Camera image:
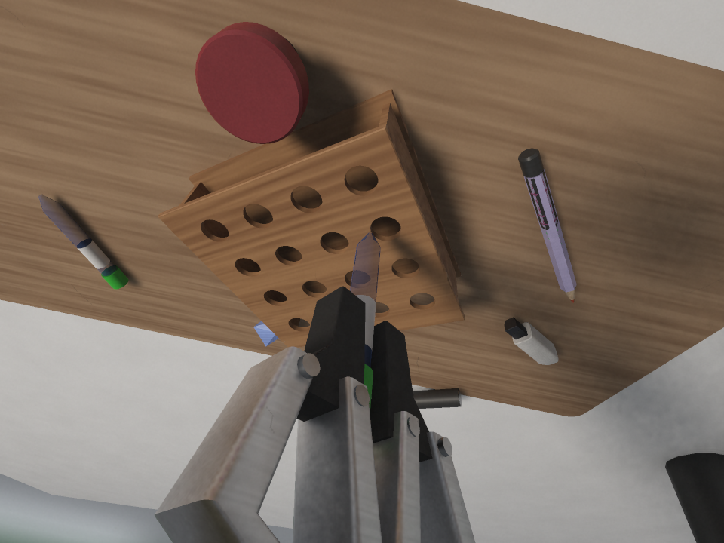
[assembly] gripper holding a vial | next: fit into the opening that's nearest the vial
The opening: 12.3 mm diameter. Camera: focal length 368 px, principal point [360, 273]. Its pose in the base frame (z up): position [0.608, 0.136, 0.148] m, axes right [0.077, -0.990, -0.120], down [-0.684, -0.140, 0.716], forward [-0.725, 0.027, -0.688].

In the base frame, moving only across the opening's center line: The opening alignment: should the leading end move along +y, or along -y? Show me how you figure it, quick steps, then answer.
Move right ≈ 5.6 mm, along [0.01, -1.00, 0.00]
Move farther from the camera ≈ 4.1 mm, along [-1.00, -0.01, 0.00]
y: 5.6 × -1.0 + 4.1 × -0.01 = -5.6 mm
=> -y
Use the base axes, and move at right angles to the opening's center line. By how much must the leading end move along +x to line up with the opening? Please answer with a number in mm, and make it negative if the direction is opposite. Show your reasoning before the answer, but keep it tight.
Move right ≈ 5.6 mm, along [0.01, -1.00, 0.00]
Move farther from the camera ≈ 4.1 mm, along [-1.00, -0.01, 0.00]
x: 5.6 × 0.01 + 4.1 × -1.0 = -4.0 mm
=> -4.0
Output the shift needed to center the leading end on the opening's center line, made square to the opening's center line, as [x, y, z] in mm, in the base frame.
[-4.0, -5.7, 0.0]
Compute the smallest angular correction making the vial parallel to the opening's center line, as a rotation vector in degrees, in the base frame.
[-1, -1, 0]
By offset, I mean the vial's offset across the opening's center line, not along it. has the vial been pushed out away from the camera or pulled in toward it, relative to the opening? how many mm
pulled in toward the camera, 4.1 mm
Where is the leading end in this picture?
[370, 234]
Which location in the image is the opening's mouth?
[385, 229]
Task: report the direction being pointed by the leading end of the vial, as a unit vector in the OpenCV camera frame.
[0.09, -0.71, 0.70]
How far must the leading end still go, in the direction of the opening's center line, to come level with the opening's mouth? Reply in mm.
9.4 mm
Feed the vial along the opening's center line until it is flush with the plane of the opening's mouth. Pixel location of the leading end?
[372, 219]
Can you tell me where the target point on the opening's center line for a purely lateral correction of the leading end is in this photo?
[383, 244]
